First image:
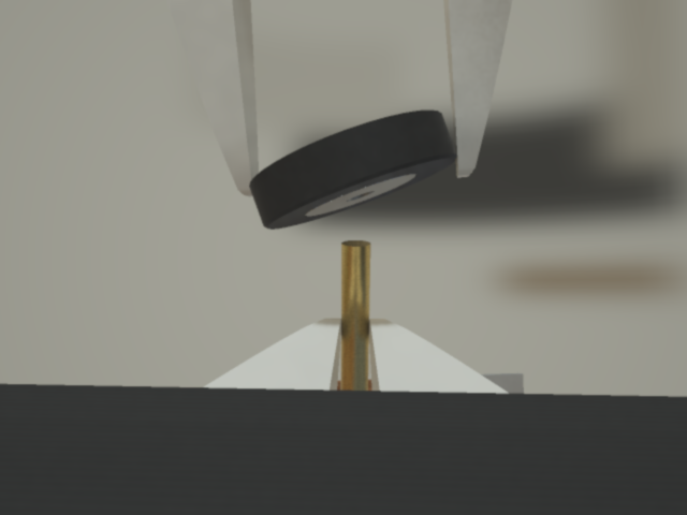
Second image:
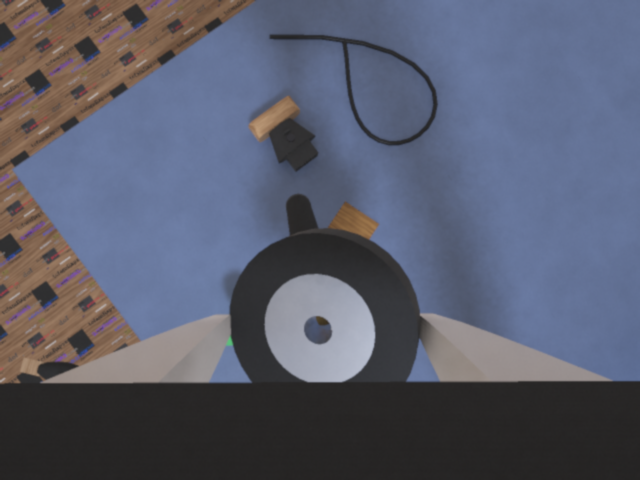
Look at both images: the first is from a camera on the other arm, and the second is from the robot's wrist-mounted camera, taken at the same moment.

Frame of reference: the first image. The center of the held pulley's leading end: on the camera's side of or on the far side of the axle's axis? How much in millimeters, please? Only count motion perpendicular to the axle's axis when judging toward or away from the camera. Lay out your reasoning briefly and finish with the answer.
The first image: leading end at (360, 196), axle at (356, 243)
The second image: leading end at (328, 317), axle at (323, 315)
Let g be the gap along the axis, d the offset away from the first image's camera, and s the offset to the right in the first image
s ≈ 1.0 mm
In the first image it looks 12.1 mm out along the axis: 0.98 g + 0.22 d = 12.1
In the second image it looks 0.9 mm out along the axis: 0.49 g - 0.87 d + 0.08 s = 0.9
Solving: g = 11.1 mm, d = 5.3 mm
Answer: 5.3 mm to the far side
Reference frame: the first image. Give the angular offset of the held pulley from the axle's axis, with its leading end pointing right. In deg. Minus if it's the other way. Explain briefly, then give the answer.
Leading end at (360, 196)
10 mm back along its center line: (347, 159)
If it were straight, that would be at (360, 156)
The difference has a component of 13.6 px left
At about 3.92 px/mm, that's 13.6 / 3.92 = 3.5 mm
Its tail end leans asin(3.5 / 10) = 20° that way, so its leading end points right
Answer: 20
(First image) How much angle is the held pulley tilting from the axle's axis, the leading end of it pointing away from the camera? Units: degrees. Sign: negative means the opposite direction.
-14
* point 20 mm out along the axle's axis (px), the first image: (356, 162)
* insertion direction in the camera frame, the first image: [0.00, 0.97, 0.25]
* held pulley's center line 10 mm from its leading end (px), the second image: (319, 328)
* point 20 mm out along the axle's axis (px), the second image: (331, 350)
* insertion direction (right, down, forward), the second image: [-0.10, -0.33, 0.94]
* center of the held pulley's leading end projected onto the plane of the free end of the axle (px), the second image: (324, 299)
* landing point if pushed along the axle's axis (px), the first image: (359, 238)
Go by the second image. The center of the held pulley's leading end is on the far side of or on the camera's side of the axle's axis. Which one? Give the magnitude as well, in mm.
5.3 mm to the camera's side
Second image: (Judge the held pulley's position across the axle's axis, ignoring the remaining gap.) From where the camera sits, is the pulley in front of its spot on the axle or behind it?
in front
